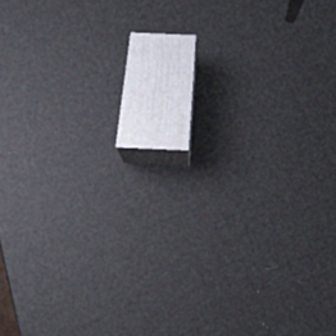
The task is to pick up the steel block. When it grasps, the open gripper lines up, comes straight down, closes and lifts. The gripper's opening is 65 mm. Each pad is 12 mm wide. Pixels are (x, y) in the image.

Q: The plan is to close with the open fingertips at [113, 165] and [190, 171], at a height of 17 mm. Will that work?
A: No
